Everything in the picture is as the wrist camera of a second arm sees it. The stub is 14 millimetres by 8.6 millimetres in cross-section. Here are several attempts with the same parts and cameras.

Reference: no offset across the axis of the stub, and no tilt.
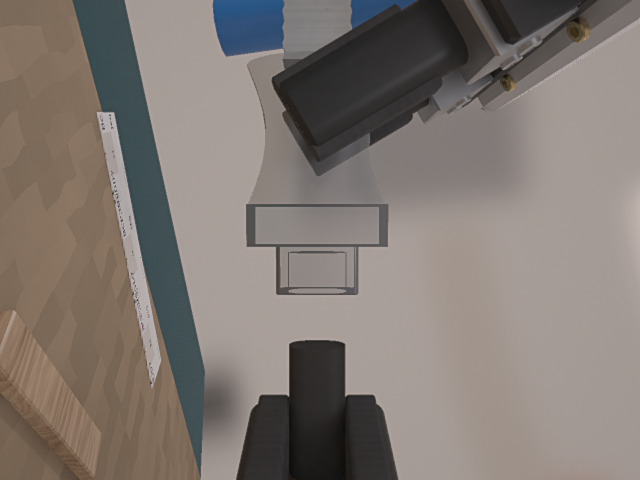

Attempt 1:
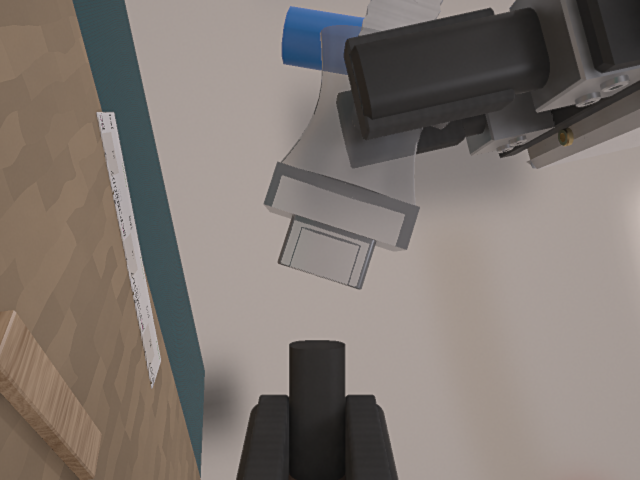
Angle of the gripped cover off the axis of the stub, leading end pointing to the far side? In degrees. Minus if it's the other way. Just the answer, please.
-5

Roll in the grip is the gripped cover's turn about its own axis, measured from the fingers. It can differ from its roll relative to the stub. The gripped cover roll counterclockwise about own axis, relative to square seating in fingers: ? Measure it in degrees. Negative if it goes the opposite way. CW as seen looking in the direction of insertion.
0

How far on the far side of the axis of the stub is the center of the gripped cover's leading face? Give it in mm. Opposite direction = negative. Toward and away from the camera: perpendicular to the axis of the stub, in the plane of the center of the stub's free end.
-7.0
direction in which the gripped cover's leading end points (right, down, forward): [-0.30, 0.95, -0.06]
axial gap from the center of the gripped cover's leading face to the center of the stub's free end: 17.8 mm

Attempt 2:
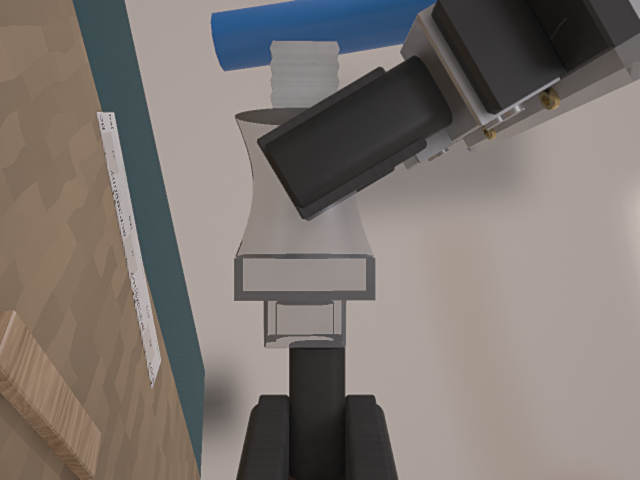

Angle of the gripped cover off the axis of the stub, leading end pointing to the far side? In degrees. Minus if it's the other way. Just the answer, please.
0

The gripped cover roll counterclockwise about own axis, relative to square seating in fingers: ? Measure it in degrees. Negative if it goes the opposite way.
2

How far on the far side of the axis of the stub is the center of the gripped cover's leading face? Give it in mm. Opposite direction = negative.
0.1
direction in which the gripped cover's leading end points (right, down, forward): [0.00, 1.00, 0.02]
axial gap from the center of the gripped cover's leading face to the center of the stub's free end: 0.9 mm

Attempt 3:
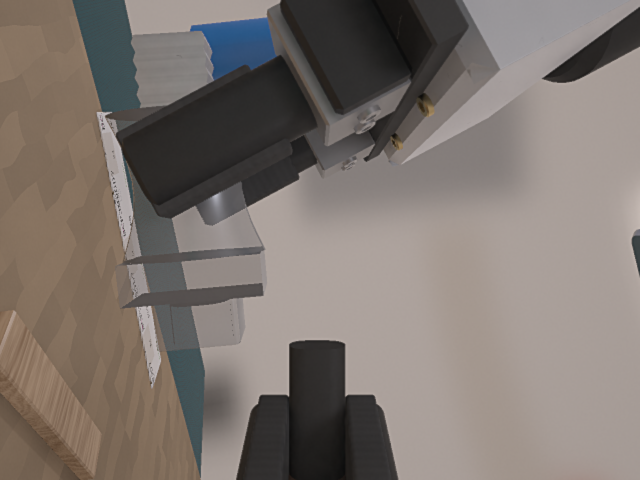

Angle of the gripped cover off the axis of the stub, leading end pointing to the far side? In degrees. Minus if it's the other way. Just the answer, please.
4

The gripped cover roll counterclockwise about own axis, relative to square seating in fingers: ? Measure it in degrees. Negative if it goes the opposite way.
3

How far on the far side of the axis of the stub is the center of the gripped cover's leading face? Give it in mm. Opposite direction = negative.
3.6
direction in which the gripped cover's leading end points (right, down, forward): [0.08, 0.99, 0.10]
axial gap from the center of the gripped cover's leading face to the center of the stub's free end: 1.3 mm

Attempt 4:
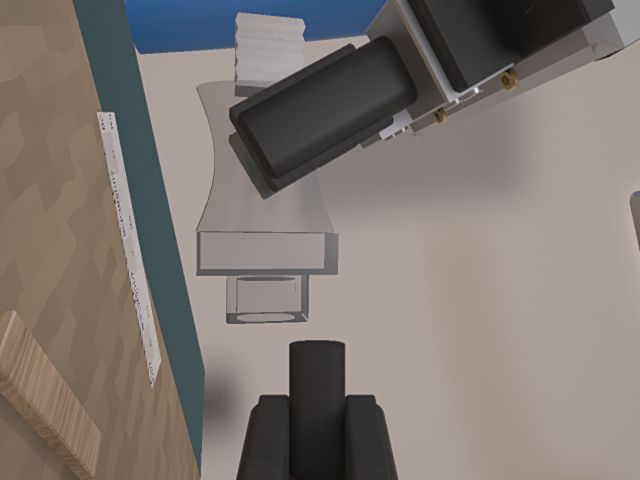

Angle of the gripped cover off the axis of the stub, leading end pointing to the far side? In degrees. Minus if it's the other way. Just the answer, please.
0

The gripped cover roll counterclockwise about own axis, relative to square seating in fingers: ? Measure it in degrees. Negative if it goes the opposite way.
0
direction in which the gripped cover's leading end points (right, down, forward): [-0.01, 1.00, 0.03]
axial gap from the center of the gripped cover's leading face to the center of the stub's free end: 6.8 mm

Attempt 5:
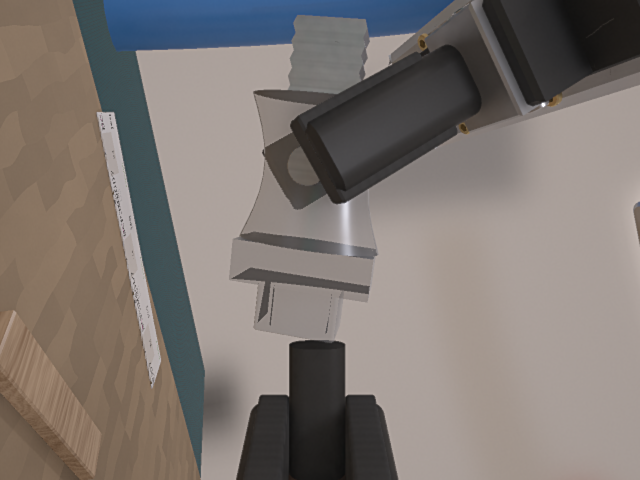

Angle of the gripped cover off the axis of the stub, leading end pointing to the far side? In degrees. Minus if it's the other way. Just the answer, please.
7

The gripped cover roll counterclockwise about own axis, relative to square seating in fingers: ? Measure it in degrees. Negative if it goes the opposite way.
-25

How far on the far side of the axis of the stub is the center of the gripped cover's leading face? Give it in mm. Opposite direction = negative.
0.3
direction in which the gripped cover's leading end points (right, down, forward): [-0.12, 0.98, 0.14]
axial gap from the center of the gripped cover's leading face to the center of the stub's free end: 4.2 mm

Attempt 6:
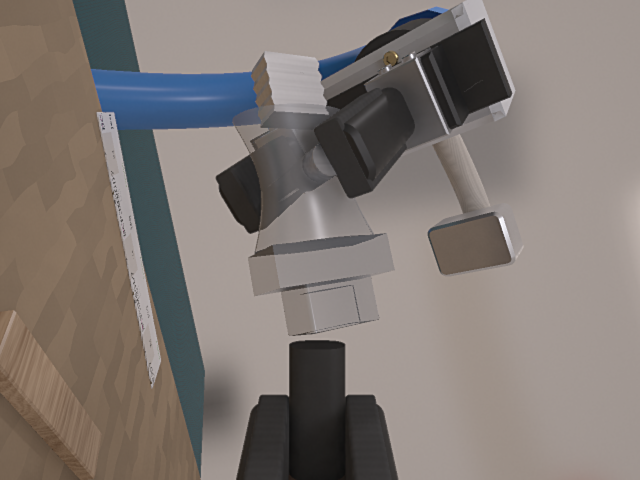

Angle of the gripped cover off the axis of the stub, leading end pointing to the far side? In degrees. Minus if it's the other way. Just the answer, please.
-10

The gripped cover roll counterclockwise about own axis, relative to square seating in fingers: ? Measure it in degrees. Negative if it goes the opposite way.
-23

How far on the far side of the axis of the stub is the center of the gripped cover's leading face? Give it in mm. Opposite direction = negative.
0.2
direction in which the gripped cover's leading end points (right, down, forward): [0.18, 0.97, -0.15]
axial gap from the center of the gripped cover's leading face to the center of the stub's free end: 4.1 mm

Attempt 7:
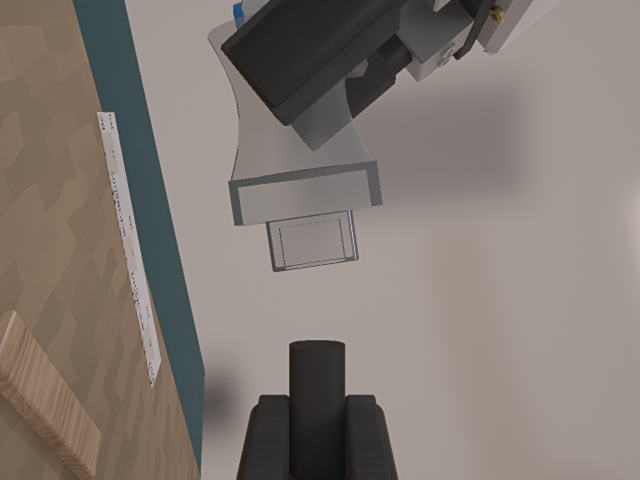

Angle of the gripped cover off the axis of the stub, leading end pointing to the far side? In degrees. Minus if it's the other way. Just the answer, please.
0

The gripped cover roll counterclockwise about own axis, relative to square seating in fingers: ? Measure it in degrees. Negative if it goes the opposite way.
11

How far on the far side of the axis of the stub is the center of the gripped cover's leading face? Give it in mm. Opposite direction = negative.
-5.5
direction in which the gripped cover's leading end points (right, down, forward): [0.14, 0.99, 0.02]
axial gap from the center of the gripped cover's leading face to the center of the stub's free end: 20.4 mm
